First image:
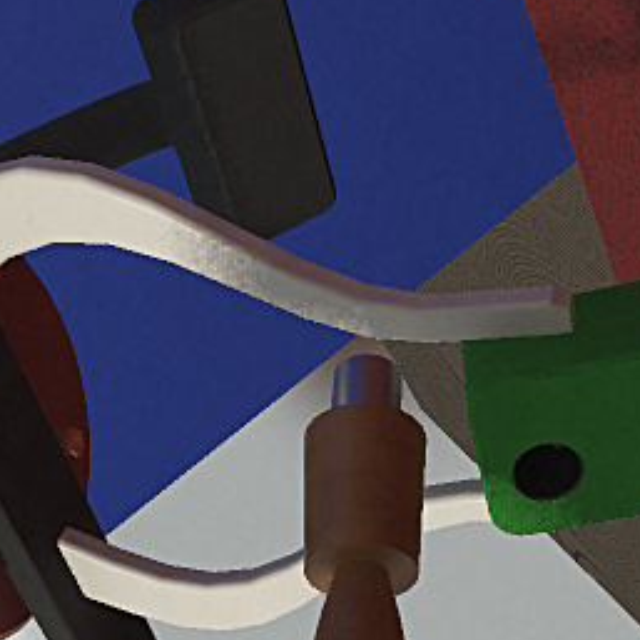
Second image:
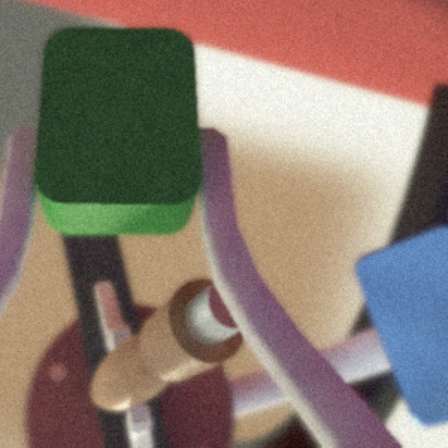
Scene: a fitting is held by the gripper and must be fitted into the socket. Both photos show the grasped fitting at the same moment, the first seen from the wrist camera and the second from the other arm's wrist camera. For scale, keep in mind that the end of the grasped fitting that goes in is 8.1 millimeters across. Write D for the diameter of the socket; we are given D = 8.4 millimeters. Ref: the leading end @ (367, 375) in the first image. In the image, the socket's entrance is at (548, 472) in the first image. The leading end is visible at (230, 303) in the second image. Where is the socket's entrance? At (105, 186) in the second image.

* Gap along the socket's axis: 1 mm
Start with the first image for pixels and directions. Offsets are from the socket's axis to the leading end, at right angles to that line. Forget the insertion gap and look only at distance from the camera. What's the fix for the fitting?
Move it away from the camera.
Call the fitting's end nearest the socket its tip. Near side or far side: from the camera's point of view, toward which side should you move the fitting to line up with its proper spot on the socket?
Far side
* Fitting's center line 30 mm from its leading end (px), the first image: (360, 600)
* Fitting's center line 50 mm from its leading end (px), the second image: (131, 373)
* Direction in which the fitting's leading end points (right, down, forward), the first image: [0.03, -0.88, 0.47]
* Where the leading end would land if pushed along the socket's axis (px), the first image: (367, 369)
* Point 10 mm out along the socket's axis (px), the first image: (556, 524)
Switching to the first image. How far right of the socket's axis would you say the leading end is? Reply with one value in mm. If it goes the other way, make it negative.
-21
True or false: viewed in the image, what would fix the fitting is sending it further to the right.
True
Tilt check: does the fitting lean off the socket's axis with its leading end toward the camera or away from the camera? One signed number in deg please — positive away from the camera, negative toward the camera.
-17
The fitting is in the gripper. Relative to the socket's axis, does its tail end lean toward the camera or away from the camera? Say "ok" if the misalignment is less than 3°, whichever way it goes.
Away
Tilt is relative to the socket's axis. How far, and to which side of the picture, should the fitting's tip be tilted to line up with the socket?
3° to the left
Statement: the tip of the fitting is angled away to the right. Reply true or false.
true
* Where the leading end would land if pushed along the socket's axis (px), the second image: (231, 301)
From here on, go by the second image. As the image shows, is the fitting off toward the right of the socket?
Yes
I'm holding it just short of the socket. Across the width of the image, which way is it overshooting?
To the right.
